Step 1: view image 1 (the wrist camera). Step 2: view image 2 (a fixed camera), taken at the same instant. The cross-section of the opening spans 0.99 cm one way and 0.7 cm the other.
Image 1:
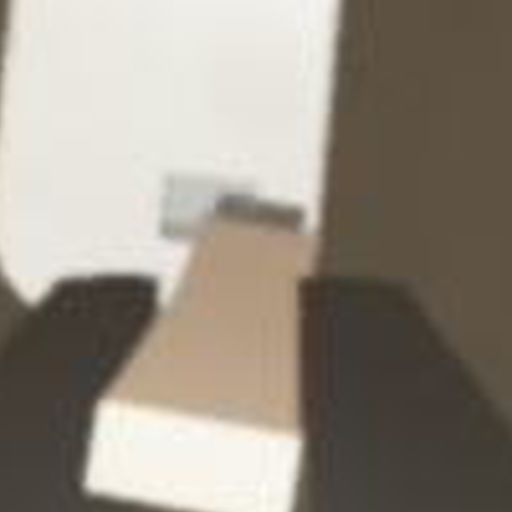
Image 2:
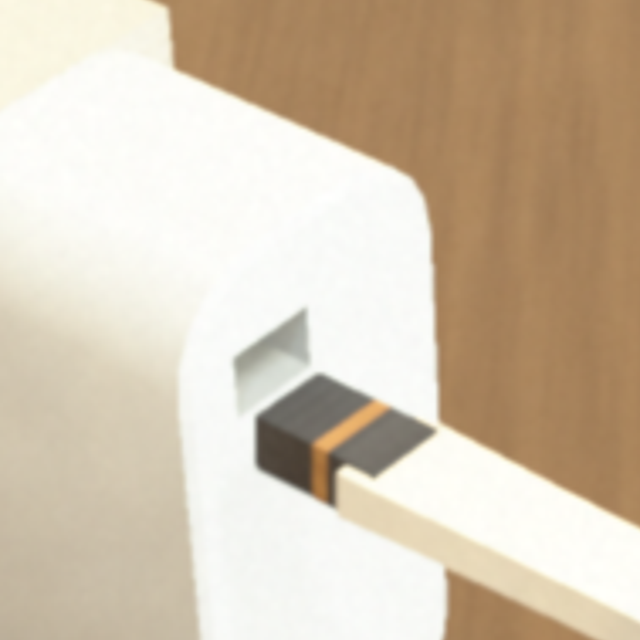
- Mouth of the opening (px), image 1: (209, 210)
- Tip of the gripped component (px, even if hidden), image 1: (259, 227)
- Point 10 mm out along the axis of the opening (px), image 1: (205, 229)
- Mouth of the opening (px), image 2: (272, 362)
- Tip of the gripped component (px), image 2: (285, 418)
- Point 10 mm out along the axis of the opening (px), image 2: (356, 405)
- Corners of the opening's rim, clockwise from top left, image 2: (231, 357), (307, 304), (311, 367), (237, 420)
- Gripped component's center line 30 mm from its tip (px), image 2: (564, 557)
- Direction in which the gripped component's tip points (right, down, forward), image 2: [-0.76, -0.35, 0.54]
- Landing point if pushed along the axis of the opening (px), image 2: (232, 391)
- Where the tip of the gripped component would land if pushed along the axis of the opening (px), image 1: (260, 215)
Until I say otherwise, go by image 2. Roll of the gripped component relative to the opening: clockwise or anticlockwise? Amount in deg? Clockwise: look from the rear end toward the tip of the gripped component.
Clockwise, 4°
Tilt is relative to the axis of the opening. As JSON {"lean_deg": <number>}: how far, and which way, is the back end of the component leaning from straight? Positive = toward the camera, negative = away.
{"lean_deg": -2}
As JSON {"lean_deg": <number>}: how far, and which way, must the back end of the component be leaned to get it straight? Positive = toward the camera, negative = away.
{"lean_deg": 2}
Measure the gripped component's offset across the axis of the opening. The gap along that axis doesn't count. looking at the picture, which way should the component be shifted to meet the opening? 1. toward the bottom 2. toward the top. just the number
2
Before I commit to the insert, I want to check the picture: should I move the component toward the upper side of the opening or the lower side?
Move it toward the upper side in the picture.
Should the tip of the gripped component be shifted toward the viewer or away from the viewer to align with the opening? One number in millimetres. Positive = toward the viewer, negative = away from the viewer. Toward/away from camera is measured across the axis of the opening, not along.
-3.5
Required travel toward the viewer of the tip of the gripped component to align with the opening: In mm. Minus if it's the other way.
-3.5
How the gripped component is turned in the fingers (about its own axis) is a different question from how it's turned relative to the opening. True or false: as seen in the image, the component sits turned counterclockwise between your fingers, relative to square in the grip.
False
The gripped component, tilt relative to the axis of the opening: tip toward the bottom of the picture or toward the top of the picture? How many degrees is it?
Down, 1°
